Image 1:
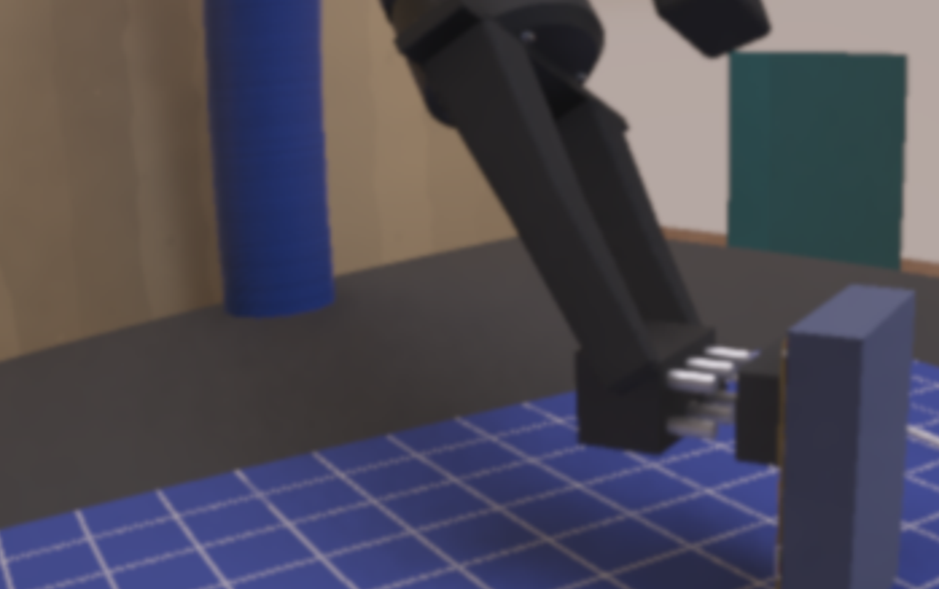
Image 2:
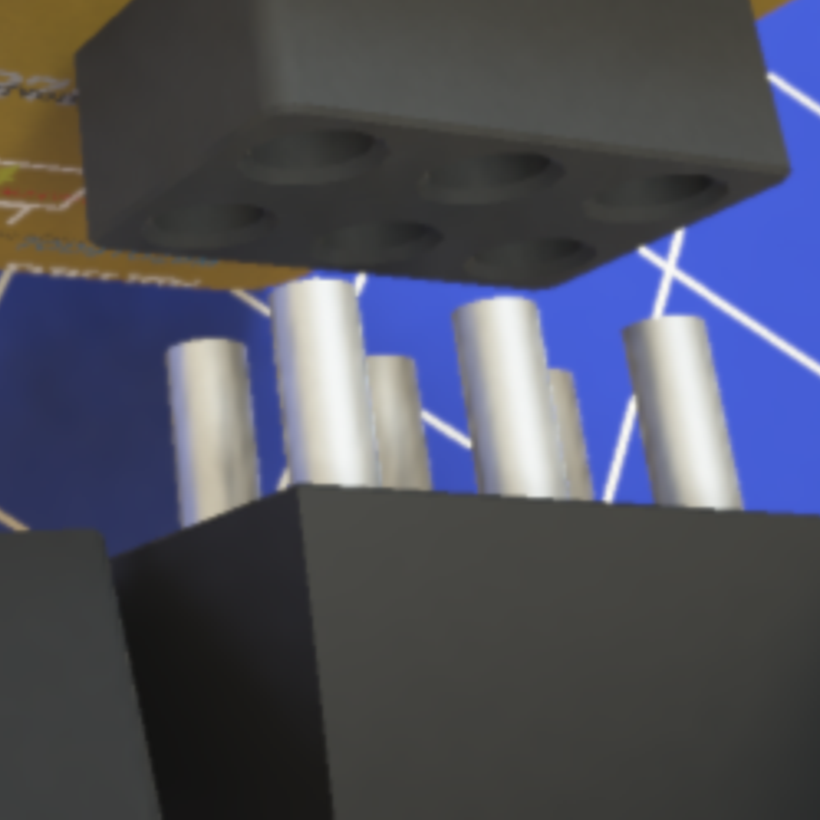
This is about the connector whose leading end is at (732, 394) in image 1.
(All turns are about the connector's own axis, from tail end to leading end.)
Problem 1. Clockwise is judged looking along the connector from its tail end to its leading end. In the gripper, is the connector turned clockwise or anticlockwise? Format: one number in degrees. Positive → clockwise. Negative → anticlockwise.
23
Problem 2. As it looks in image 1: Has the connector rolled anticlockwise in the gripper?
Yes
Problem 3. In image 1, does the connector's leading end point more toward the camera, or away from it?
Toward
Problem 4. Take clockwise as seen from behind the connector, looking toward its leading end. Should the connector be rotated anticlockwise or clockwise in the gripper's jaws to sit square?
Anticlockwise
